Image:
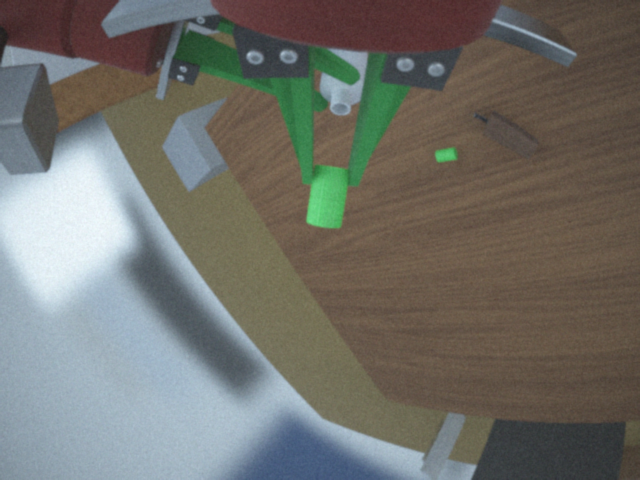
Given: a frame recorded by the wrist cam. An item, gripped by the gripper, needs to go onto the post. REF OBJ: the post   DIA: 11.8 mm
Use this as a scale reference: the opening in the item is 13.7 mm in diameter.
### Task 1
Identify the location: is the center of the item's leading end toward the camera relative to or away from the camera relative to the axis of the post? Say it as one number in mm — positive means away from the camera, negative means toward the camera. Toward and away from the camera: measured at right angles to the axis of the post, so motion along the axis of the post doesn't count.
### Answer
-6.6
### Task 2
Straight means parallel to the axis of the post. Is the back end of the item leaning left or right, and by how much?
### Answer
Left, 2°
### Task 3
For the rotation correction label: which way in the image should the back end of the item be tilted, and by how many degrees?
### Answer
Right, 2°
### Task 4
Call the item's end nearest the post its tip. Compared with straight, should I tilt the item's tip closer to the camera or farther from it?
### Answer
Farther from the camera.
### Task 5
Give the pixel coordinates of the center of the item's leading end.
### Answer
(332, 166)
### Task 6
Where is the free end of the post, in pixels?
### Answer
(340, 109)
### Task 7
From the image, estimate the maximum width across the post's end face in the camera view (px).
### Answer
20 px
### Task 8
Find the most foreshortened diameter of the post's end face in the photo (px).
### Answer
13 px
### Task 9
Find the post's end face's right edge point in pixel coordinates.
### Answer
(350, 110)
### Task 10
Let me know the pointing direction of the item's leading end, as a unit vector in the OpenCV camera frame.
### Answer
[0.15, -0.96, -0.24]
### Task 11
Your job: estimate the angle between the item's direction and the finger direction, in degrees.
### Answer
120°
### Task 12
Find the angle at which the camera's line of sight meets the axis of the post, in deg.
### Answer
49°
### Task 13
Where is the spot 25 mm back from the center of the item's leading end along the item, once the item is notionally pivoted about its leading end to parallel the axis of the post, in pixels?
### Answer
(326, 213)
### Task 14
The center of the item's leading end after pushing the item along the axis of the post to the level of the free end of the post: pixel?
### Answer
(340, 101)
